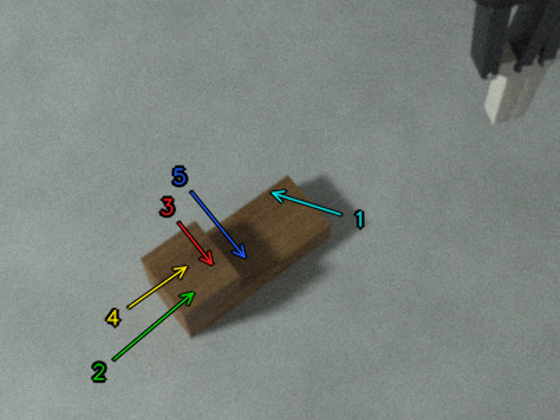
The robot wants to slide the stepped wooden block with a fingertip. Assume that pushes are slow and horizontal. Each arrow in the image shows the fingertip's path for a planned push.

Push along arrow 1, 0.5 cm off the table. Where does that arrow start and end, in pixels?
From (340, 214) to (272, 193)

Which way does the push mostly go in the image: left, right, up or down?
left

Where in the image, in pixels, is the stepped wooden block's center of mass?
(225, 261)

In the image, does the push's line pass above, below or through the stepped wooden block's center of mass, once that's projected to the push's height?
Above it

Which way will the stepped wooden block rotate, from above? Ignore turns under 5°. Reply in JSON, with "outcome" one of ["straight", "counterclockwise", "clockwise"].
{"outcome": "counterclockwise"}
